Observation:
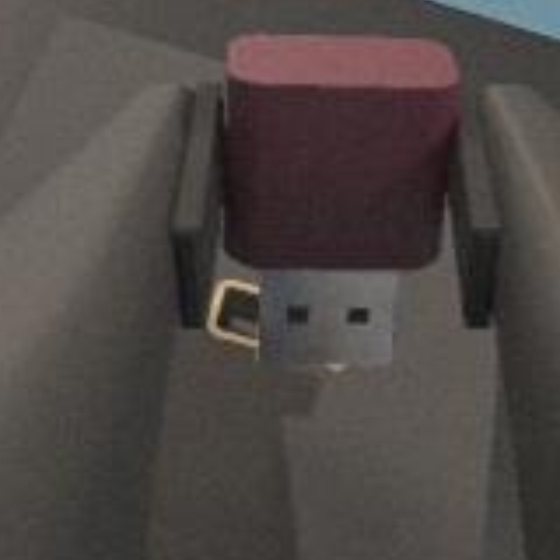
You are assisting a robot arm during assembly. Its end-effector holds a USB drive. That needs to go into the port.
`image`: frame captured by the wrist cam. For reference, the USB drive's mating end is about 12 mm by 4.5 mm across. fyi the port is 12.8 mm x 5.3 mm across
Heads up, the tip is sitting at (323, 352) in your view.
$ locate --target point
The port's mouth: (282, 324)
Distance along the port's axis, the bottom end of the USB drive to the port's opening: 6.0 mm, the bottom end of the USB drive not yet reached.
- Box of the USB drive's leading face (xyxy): [257, 337, 391, 368]
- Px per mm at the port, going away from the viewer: 8.4
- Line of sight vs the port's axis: 35°
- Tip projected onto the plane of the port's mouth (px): (308, 385)
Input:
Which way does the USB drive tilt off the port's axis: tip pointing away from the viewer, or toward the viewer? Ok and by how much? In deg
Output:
18° toward
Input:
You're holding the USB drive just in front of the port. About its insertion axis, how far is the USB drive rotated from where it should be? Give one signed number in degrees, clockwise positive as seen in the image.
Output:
-9°
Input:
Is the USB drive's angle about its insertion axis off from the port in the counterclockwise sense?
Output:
Yes.
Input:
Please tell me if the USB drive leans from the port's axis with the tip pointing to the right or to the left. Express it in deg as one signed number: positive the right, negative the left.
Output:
17
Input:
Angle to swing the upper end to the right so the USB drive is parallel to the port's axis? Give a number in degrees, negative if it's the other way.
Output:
17
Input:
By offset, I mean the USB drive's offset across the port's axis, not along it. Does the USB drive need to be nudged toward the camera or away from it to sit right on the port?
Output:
Away from it
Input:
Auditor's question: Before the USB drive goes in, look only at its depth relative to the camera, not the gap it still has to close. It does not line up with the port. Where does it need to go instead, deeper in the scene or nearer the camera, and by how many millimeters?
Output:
Deeper in the scene, 5.2 mm
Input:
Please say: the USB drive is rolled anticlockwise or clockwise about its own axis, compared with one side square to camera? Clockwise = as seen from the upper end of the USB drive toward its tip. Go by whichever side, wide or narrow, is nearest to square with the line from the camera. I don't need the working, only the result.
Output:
Anticlockwise
